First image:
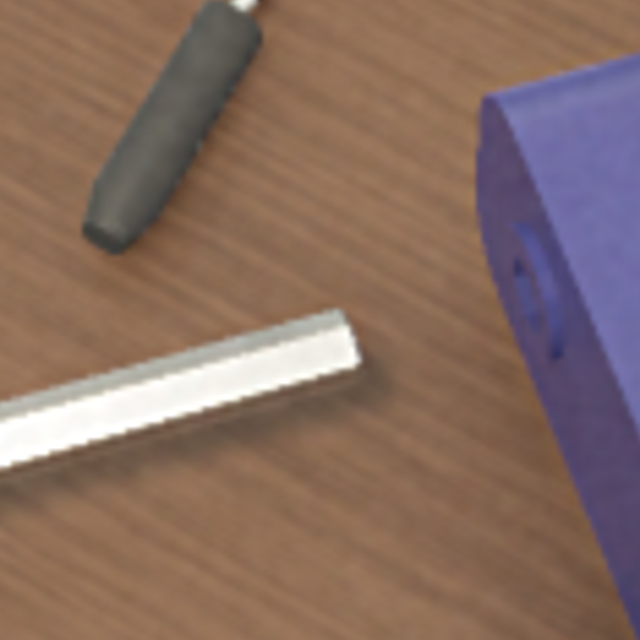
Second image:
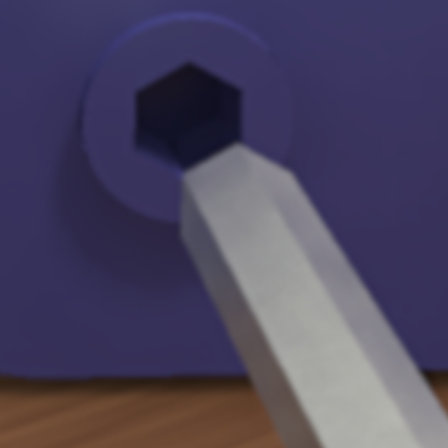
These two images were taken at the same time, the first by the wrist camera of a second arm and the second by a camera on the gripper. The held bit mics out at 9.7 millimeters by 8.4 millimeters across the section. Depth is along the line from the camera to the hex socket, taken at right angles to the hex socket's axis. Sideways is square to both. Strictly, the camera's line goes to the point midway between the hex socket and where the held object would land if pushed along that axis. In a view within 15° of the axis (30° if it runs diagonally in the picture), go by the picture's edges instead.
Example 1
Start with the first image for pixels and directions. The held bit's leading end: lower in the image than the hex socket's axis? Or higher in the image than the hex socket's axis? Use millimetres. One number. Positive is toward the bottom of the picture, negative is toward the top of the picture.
0.0

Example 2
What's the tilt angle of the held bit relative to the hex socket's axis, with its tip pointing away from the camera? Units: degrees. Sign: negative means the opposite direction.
0.0

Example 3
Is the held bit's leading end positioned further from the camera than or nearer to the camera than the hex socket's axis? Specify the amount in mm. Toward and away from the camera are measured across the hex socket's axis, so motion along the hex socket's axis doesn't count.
0.0 mm
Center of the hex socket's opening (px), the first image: (526,295)
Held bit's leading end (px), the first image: (353,344)
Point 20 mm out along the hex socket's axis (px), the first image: (377,337)
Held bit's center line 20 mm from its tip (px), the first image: (201,387)
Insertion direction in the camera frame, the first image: [0.94, -0.30, 0.15]
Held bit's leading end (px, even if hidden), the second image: (234,201)
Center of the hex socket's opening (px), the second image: (188,121)
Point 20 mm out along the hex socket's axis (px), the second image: (227,190)
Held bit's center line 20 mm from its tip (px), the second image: (281,284)
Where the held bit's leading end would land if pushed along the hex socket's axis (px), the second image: (188,121)
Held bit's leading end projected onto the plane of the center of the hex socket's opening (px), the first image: (526,295)
